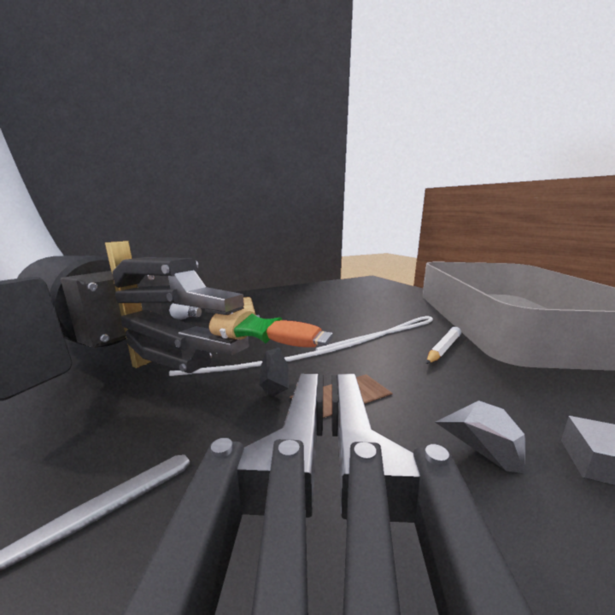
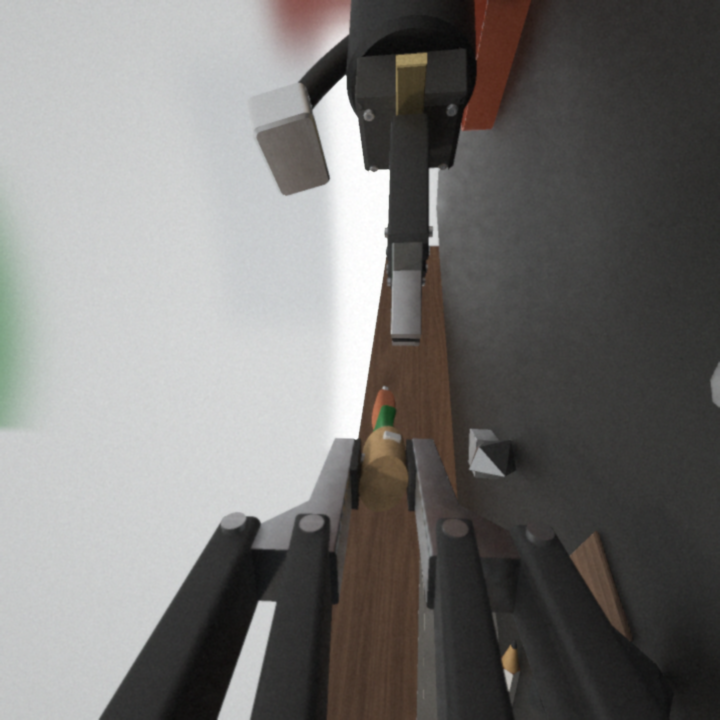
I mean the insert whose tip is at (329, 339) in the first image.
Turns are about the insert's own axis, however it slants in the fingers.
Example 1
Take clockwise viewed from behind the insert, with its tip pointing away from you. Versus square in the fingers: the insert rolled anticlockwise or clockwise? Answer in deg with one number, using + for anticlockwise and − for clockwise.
-17
